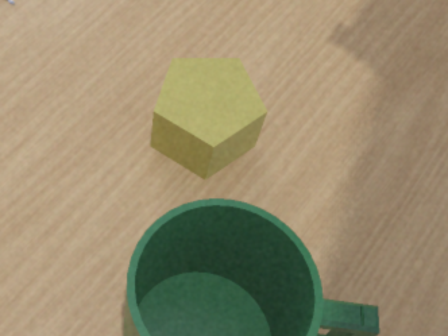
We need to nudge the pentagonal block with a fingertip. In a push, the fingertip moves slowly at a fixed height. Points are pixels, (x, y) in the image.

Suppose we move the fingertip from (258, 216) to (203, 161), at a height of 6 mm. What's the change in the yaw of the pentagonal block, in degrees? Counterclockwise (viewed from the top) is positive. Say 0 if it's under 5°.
-29
